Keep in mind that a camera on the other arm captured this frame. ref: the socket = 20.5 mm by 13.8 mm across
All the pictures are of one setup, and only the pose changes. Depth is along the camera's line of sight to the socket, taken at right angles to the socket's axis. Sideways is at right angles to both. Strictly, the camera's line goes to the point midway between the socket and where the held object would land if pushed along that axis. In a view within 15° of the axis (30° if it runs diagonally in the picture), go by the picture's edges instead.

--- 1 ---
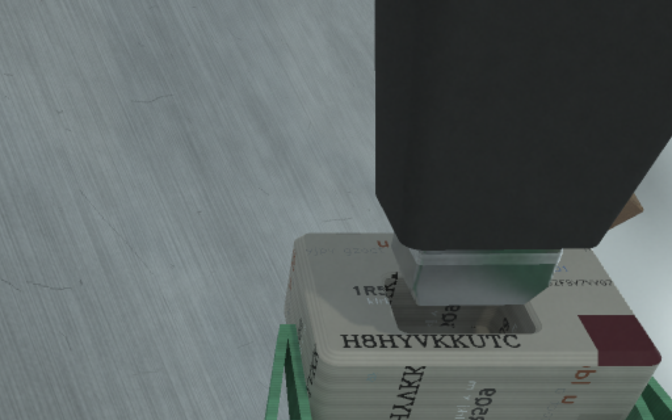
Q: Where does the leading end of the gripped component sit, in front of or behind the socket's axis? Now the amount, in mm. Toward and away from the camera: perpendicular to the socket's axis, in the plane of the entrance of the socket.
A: 8 mm in front
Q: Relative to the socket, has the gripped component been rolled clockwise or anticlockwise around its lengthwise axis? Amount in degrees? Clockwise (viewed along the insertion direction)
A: 1° anticlockwise
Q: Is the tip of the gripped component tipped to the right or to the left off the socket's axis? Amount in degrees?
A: 2° right
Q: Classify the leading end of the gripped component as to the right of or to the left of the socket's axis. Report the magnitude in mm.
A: 0 mm
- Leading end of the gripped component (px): (461, 285)
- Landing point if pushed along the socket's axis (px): (445, 330)

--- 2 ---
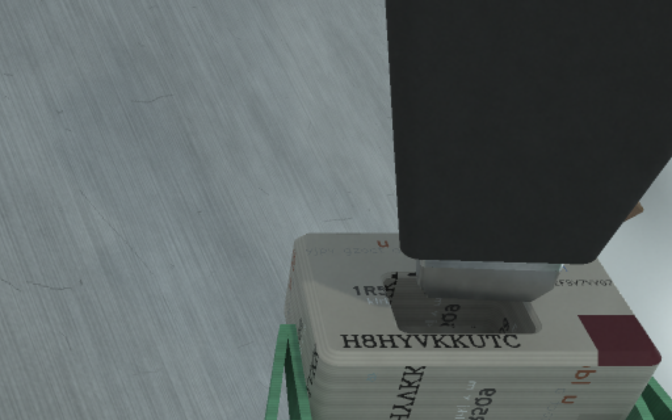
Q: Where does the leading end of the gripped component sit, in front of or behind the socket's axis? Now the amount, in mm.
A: 1 mm behind
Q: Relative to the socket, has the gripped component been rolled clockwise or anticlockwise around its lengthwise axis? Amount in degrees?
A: 10° clockwise
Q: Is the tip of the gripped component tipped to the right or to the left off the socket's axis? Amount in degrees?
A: 3° right
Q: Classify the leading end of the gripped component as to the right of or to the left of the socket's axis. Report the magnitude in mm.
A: 1 mm right
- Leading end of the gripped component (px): (476, 277)
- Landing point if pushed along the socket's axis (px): (468, 299)

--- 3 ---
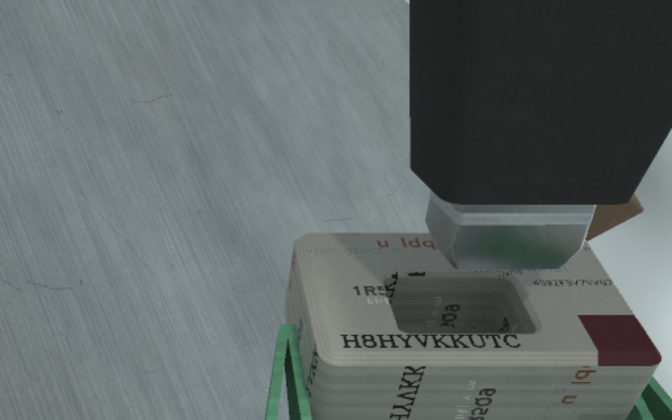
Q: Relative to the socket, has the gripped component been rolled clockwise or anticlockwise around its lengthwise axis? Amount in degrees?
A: 2° anticlockwise
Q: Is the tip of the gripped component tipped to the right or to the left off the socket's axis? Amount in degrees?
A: 5° right
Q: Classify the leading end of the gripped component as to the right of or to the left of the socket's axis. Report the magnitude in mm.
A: 3 mm right
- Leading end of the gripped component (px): (494, 255)
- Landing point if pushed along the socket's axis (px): (477, 302)

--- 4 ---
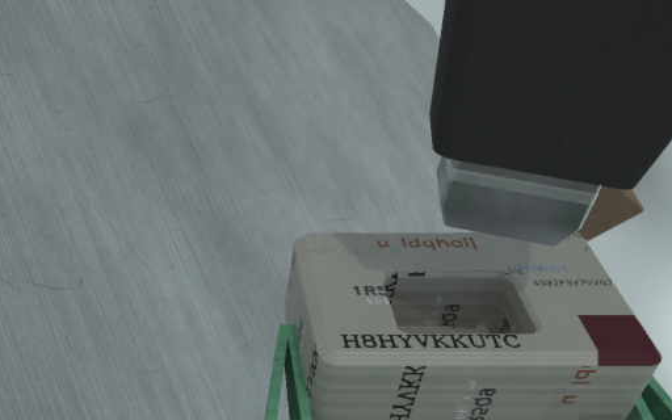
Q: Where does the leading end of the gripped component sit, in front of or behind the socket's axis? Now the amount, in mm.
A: 2 mm behind
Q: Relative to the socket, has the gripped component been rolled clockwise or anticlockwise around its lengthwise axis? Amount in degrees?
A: 13° clockwise
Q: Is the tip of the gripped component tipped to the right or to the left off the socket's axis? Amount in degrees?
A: 3° left
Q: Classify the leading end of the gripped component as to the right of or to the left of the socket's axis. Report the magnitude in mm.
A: 1 mm right
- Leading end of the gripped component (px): (496, 220)
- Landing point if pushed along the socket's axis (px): (468, 298)

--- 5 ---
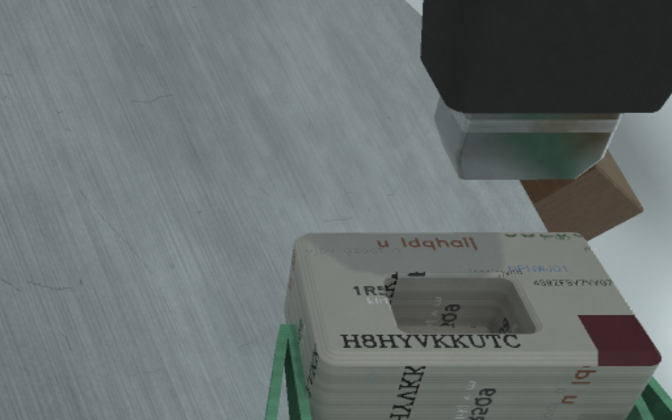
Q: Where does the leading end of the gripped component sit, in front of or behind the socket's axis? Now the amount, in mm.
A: 0 mm
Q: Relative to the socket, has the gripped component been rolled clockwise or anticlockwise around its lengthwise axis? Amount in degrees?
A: 0°
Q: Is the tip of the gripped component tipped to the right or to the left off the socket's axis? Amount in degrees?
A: 0°
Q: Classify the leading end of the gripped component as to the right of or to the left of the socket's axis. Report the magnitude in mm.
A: 0 mm
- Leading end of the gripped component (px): (507, 160)
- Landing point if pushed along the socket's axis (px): (458, 301)

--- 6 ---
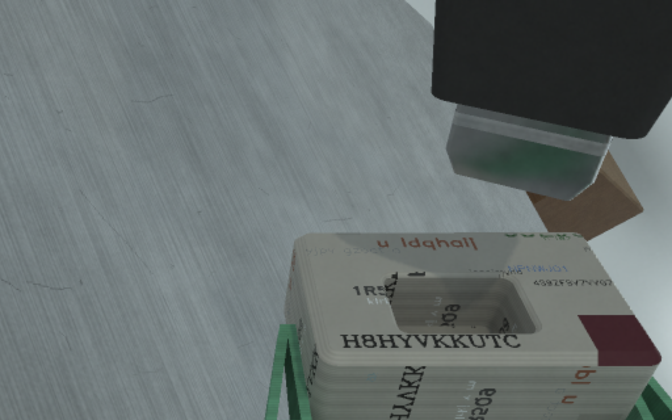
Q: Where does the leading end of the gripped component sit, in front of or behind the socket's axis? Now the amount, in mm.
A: 2 mm behind
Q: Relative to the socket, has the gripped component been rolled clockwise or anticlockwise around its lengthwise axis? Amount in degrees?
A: 31° clockwise
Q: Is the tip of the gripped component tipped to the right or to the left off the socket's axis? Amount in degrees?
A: 1° right
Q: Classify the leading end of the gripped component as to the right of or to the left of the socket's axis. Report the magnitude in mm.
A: 2 mm right
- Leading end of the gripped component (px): (518, 172)
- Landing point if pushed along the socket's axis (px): (473, 297)
